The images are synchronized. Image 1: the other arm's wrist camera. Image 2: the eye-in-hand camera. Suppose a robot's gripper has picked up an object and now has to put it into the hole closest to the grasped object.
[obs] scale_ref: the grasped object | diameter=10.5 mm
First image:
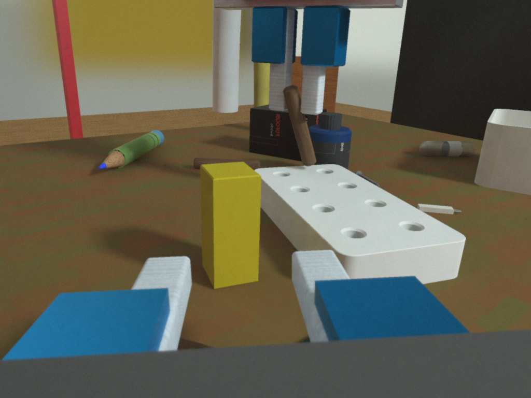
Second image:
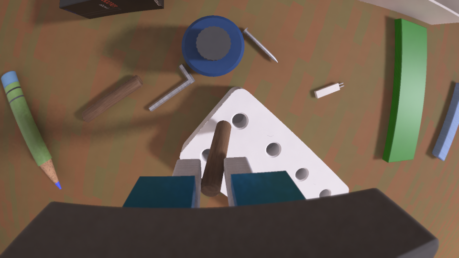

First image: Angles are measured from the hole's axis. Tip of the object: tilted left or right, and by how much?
Right by 17°
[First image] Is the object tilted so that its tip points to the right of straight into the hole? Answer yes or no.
yes
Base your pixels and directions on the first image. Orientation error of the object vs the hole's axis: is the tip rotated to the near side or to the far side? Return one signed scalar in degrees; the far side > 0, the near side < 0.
14
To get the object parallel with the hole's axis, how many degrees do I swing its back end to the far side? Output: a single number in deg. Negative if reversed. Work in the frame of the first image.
14
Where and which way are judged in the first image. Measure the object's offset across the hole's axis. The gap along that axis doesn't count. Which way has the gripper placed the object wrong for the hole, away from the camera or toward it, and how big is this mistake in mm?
Away from the camera, 2.3 mm.
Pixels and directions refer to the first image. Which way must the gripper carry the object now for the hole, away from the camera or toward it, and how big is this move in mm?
Toward the camera, 2.3 mm.
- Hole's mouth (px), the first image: [324, 171]
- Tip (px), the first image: [309, 163]
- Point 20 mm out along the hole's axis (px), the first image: [327, 145]
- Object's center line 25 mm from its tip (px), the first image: [302, 133]
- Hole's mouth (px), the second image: [239, 121]
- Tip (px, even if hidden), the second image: [223, 126]
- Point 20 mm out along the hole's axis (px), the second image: [243, 128]
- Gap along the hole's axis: 4.6 mm
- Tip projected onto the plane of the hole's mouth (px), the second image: [223, 124]
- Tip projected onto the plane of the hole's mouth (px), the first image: [309, 169]
